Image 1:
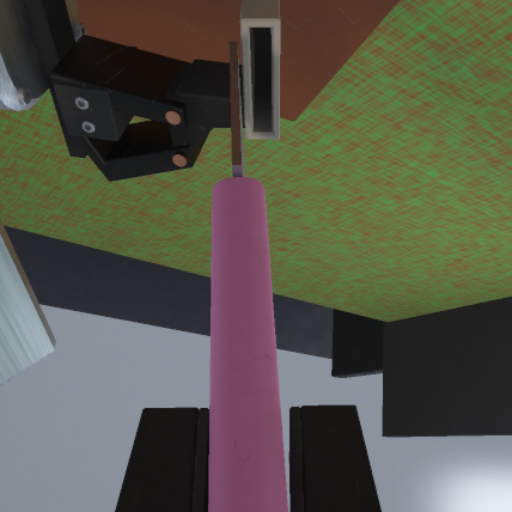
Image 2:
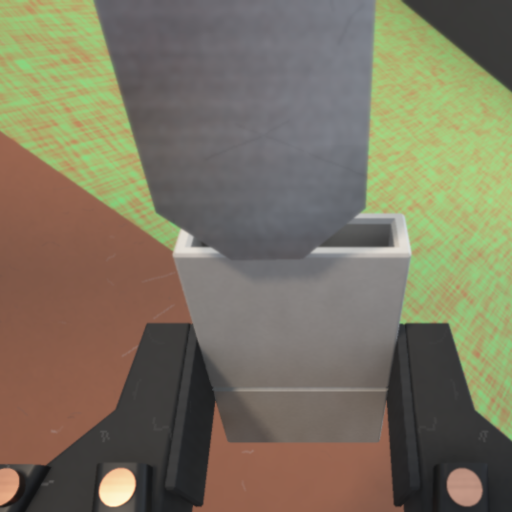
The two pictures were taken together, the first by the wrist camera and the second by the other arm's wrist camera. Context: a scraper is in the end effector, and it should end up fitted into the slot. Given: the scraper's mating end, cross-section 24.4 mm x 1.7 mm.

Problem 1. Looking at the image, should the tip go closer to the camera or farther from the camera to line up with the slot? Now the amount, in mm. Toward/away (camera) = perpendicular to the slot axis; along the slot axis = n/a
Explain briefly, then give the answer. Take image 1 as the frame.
Image 1: tip at (236, 75), slot at (261, 84)
Image 2: tip at (267, 257), slot at (293, 232)
Let g be the gap along the axis, d the offset away from image 1's camera, and s the offset to the right in image 1
s ≈ -6.2 mm
In image 1 it looks -1.9 mm out along the axis: 0.5 g + 0.86 d + 0.03 s = -1.9
In image 2 it looks -3.0 mm out along the axis: 0.75 g - 0.1 d + 0.65 s = -3.0
Solving: g = 1.0 mm, d = -2.6 mm
Answer: 2.6 mm farther
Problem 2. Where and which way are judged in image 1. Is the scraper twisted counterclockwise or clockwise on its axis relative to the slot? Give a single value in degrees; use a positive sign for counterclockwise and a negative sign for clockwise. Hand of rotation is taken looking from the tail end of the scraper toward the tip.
1
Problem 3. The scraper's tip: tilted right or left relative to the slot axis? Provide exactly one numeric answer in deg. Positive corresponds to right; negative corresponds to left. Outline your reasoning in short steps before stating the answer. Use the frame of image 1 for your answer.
Tip at (236, 75)
50 mm back along its center line: (240, 211)
If it were straight, that would be at (227, 215)
The difference has a component of 13.3 px right
At about 5.31 px/mm, that's 13.3 / 5.31 = 2.5 mm
Its tail end leans asin(2.5 / 50) = 3° that way, so its tip points left
Answer: -3
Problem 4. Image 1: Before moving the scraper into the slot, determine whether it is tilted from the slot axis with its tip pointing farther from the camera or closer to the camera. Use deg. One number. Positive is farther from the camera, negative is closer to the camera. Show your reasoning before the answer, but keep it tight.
Tip at (236, 75)
50 mm back along its center line: (240, 211)
If it were straight, that would be at (227, 215)
The difference has a component of 4.0 px closer to the camera
At about 4.04 px/mm, that's 4.0 / 4.04 = 1.0 mm
Its tail end leans asin(1.0 / 50) = 1° that way, so its tip points farther from the camera
Answer: 1
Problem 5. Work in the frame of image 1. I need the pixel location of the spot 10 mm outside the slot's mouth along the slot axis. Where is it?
(261, 107)
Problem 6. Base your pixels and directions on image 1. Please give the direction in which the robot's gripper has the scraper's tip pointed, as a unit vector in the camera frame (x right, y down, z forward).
[-0.07, -0.77, 0.64]
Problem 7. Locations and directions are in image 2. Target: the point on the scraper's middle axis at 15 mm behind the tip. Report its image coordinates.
(254, 153)
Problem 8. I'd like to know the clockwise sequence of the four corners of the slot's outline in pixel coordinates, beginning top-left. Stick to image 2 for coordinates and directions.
(196, 220), (391, 220), (395, 244), (189, 244)
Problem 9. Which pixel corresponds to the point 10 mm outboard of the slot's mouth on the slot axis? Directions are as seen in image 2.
(289, 171)
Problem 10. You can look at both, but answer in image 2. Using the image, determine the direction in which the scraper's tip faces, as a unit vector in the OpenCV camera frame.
[0.02, 0.75, 0.66]
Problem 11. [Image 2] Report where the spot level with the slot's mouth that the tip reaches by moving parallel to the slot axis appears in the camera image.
(268, 263)
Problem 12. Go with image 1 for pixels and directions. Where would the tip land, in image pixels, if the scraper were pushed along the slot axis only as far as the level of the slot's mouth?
(236, 73)
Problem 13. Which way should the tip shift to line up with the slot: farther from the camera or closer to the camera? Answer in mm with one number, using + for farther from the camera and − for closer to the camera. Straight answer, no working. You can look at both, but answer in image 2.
5.6
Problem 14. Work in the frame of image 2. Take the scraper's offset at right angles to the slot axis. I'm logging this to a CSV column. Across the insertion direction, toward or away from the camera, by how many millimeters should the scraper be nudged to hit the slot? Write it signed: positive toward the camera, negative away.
-5.6
